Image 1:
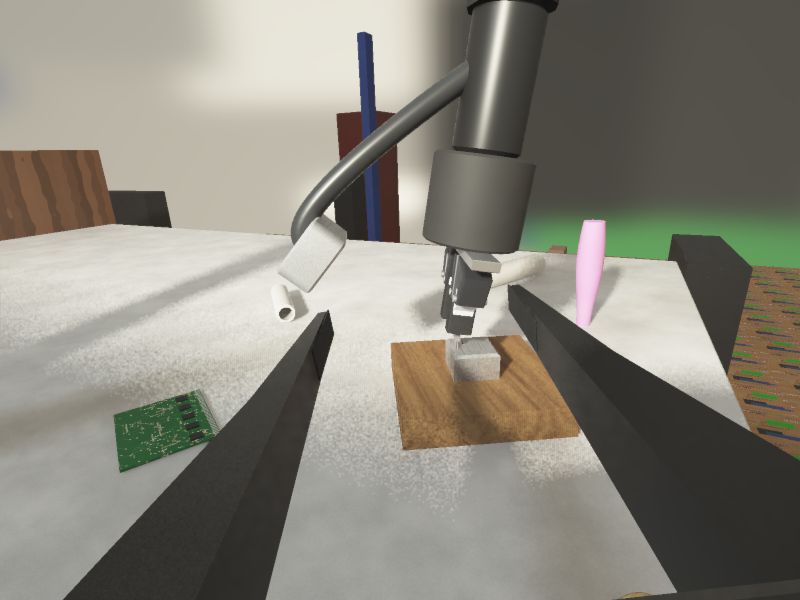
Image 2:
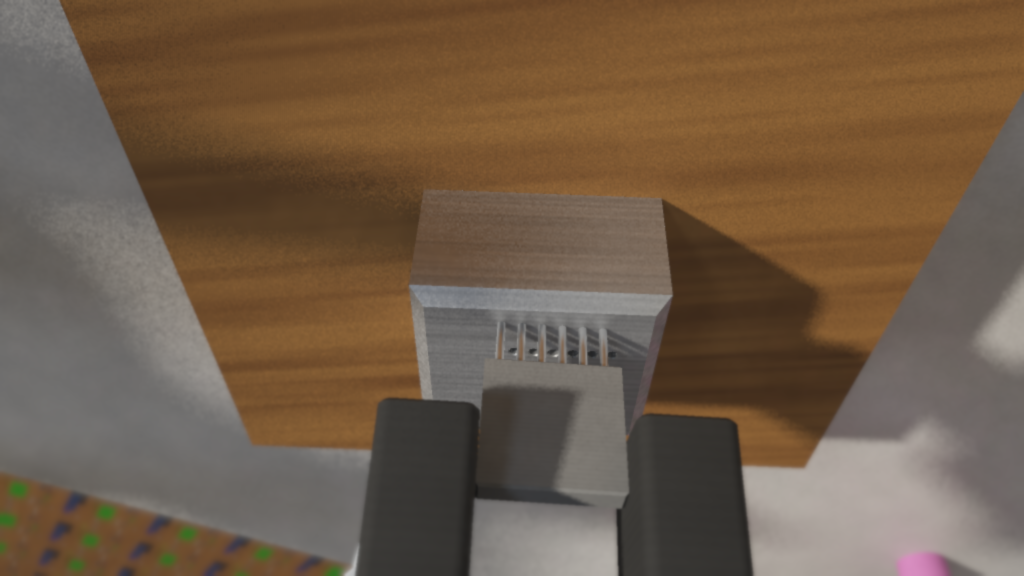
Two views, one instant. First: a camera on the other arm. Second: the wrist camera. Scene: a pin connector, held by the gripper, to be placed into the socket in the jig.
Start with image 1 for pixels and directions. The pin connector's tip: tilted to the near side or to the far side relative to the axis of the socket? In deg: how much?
0°
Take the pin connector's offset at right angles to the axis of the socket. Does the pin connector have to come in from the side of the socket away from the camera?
No
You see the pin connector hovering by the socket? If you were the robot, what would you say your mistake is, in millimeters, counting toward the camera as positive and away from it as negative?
+3 mm
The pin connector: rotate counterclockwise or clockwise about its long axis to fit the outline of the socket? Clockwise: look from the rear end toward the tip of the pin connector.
counterclockwise
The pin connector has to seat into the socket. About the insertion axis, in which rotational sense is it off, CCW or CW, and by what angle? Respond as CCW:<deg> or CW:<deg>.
CW:3
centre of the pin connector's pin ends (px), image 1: [455, 345]
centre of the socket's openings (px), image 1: [463, 344]
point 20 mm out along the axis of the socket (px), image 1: [463, 318]
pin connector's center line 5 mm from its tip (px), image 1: [455, 338]
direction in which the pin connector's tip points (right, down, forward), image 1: [0.03, 0.95, 0.32]
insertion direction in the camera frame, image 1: [0.03, 0.95, 0.32]
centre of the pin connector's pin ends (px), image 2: [552, 327]
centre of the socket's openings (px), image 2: [563, 353]
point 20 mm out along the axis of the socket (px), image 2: [563, 493]
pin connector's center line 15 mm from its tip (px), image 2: [551, 431]
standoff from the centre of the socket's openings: 0 mm
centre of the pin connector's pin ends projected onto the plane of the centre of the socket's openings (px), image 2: [552, 326]
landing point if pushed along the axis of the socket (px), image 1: [455, 345]
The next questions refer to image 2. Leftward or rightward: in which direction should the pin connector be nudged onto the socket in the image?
Rightward
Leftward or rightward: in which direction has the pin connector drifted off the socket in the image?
Leftward
